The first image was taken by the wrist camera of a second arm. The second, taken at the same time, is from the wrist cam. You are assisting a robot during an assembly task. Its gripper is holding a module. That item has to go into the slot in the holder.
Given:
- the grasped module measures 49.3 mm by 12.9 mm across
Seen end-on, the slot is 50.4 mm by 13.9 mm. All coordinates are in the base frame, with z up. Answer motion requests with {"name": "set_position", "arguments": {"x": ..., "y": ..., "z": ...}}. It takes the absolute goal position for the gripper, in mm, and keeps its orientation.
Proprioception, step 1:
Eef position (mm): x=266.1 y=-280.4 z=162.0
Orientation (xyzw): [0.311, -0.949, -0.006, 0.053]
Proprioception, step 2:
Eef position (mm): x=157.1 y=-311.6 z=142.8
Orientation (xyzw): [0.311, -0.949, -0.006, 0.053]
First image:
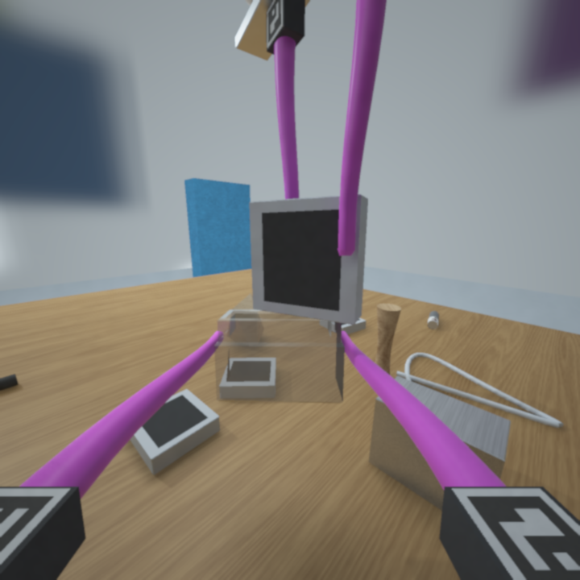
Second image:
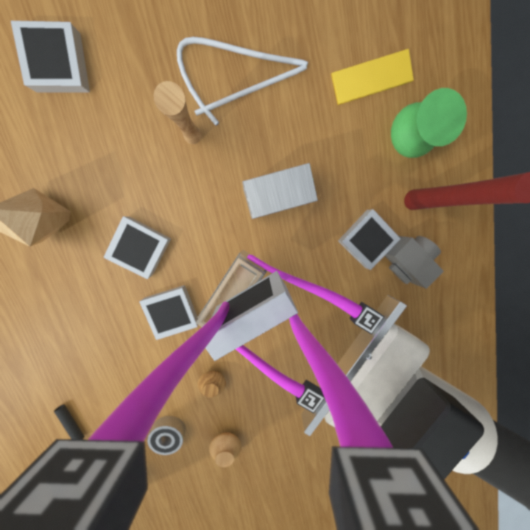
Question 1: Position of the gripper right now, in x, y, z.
x=157.1 y=-311.6 z=142.8

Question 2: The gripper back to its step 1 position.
{"name": "set_position", "arguments": {"x": 266.1, "y": -280.4, "z": 162.0}}
